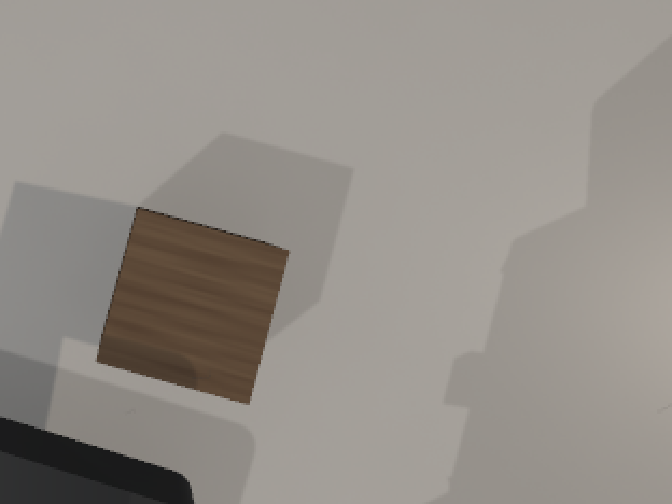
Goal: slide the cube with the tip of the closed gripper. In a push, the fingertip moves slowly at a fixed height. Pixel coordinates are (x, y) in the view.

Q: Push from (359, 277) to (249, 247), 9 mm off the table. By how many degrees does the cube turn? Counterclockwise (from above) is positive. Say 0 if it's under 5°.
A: 11
